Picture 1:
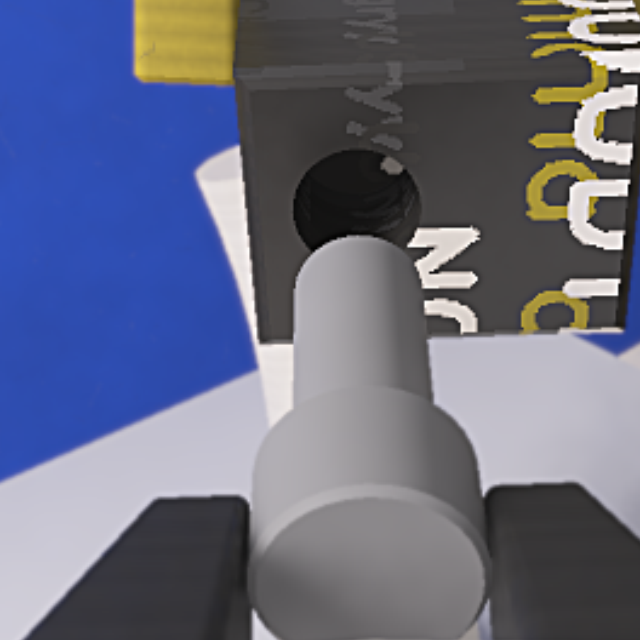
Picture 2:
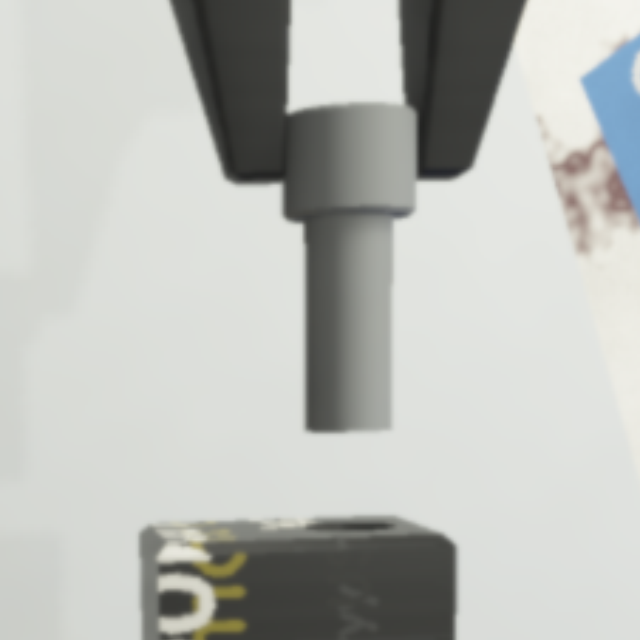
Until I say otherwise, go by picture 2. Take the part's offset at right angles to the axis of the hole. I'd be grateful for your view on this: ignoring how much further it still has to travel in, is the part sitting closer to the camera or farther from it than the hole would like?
farther
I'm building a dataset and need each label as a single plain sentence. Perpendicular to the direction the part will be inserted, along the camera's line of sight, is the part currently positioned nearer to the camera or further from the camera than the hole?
It is positioned further from the camera.
